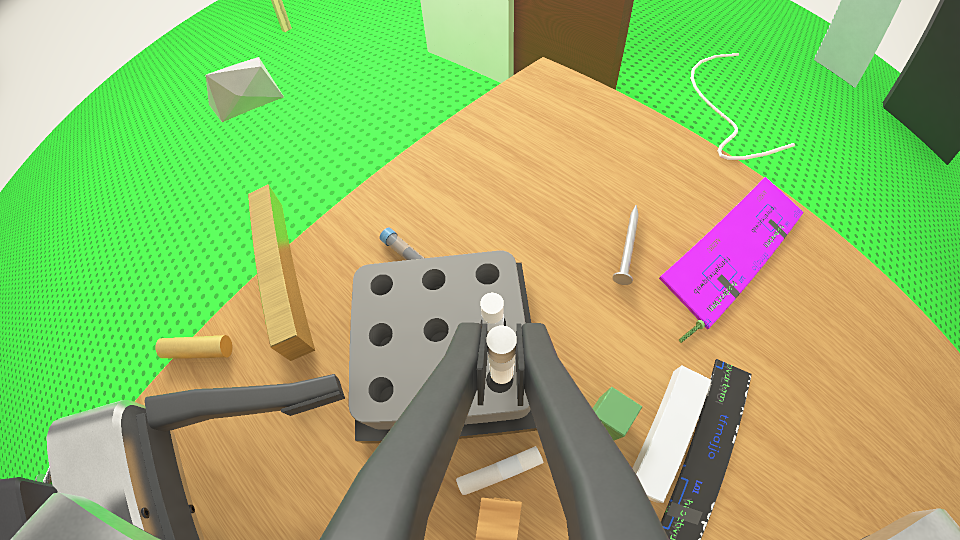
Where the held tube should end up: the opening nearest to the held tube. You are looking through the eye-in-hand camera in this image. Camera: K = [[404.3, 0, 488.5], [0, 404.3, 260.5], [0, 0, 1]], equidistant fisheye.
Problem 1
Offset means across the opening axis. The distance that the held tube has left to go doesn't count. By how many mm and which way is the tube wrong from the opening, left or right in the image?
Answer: 0.9 mm right
